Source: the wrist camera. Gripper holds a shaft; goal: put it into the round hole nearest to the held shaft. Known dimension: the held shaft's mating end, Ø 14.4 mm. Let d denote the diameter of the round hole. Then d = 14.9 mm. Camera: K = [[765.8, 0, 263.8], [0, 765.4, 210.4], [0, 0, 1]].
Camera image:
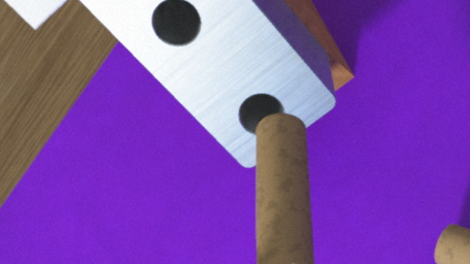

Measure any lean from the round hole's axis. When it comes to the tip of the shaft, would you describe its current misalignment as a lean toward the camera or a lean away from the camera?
Toward
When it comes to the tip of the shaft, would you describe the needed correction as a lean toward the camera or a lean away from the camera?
Away
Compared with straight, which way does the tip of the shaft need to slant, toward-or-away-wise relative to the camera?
Away from the camera
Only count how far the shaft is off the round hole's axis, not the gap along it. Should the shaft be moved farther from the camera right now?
Yes
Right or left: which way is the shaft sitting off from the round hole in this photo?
right
